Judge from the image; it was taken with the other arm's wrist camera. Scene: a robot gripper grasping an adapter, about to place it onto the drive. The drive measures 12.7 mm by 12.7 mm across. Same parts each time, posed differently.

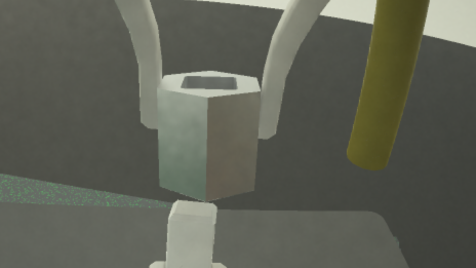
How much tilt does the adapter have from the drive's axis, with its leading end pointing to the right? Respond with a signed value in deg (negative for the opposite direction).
+3
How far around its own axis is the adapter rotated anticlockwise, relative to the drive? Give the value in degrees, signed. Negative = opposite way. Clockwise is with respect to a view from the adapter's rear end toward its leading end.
+1
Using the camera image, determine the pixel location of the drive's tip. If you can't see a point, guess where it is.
[194, 208]

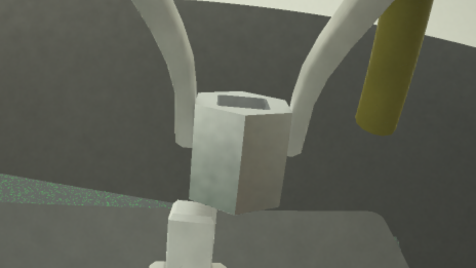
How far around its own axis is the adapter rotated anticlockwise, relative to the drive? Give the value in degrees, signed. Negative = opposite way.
+1
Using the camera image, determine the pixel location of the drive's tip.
[194, 208]

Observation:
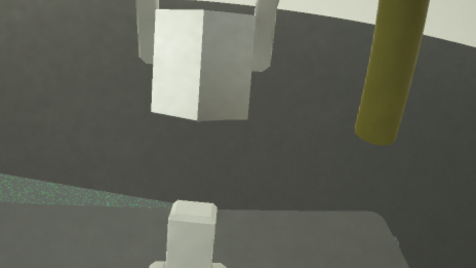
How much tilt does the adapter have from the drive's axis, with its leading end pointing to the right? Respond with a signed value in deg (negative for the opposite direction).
0
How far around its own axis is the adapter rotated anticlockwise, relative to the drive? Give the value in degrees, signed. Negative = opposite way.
0
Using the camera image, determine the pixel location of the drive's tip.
[194, 208]

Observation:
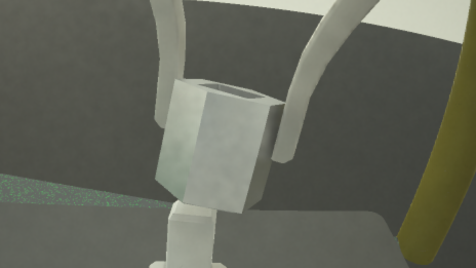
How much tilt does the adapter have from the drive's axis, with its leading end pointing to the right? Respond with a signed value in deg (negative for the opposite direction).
-8
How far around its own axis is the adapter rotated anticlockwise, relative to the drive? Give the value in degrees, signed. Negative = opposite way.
-23
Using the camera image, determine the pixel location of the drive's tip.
[194, 208]

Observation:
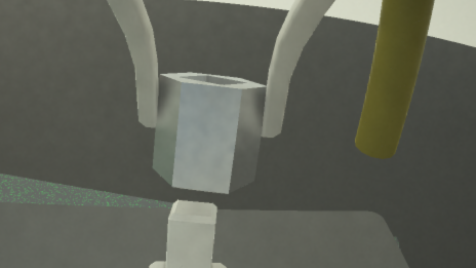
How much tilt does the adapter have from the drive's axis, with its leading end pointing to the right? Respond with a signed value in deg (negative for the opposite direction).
-2
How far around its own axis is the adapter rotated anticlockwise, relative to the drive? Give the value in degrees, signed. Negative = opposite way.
-30
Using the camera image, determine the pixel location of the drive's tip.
[194, 208]

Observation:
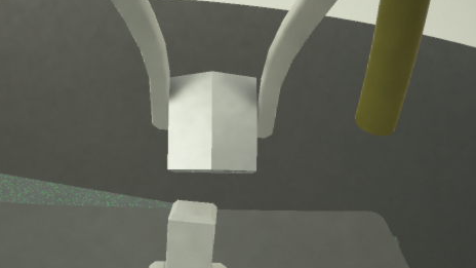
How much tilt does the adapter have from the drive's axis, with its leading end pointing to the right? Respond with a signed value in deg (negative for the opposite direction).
+4
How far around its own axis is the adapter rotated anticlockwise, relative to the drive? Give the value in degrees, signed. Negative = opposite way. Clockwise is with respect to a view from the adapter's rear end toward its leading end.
0
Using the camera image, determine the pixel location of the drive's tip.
[194, 208]
